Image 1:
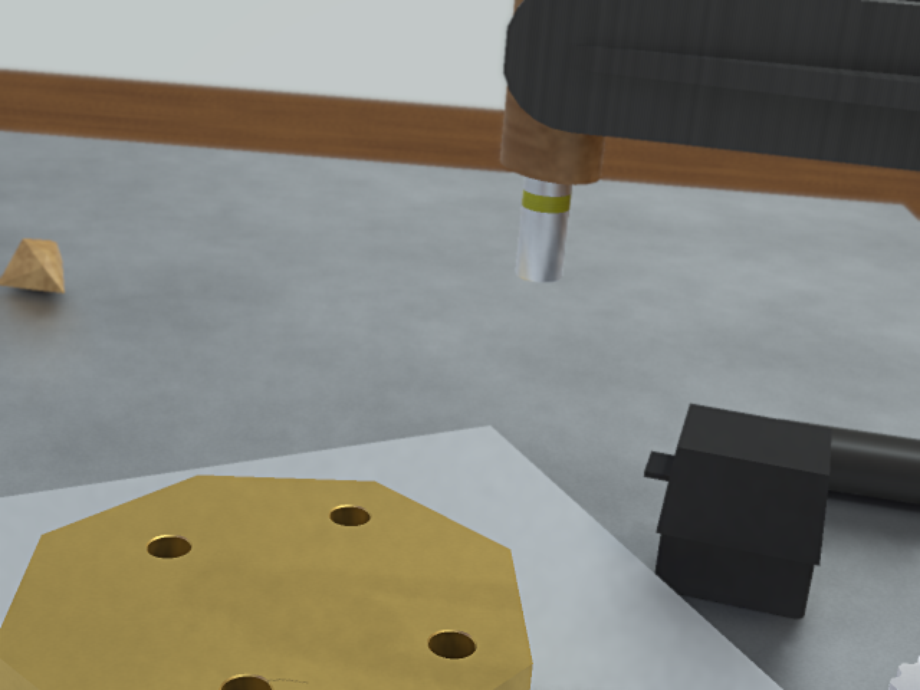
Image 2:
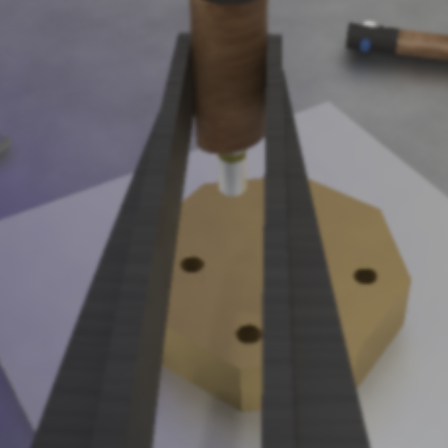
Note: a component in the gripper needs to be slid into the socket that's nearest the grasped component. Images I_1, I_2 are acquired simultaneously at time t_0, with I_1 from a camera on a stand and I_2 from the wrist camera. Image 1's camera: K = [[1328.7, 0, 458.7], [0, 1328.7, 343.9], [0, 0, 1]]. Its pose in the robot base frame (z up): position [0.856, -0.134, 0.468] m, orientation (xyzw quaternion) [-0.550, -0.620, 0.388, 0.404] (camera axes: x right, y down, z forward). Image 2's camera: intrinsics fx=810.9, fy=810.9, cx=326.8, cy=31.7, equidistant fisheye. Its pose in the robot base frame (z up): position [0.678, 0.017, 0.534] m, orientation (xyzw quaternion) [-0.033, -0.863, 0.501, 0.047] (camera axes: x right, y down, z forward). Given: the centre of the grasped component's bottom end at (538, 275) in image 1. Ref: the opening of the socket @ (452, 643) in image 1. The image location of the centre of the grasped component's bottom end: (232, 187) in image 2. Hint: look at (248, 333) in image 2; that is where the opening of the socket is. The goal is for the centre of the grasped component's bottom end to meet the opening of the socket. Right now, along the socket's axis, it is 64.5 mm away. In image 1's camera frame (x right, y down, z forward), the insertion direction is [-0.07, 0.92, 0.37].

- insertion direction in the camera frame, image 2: [-0.05, 0.87, 0.49]
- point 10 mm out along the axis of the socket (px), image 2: (248, 312)
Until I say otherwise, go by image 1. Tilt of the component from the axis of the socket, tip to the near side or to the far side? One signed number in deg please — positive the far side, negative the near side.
0
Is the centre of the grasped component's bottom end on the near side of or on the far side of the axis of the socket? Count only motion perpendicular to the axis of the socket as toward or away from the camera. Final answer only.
near side
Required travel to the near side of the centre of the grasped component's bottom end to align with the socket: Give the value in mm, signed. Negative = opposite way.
-3
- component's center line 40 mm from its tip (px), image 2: (229, 41)
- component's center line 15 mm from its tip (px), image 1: (549, 171)
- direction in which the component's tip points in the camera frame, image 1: [-0.07, 0.92, 0.37]
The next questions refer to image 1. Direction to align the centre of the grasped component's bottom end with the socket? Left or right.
left
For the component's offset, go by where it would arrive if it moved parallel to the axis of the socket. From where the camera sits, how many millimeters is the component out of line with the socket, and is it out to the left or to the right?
8 mm, to the right
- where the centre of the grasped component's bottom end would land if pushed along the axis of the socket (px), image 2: (239, 354)
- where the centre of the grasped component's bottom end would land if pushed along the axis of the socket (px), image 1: (499, 660)
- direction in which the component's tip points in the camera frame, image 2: [-0.05, 0.87, 0.49]
